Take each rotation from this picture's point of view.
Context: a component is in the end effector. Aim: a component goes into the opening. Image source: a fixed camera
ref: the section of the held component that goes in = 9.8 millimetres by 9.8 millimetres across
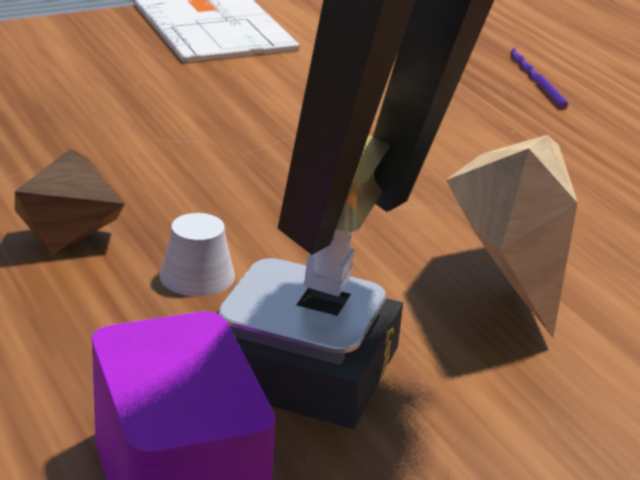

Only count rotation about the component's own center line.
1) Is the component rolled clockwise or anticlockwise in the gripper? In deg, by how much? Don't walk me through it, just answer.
22 degrees anticlockwise
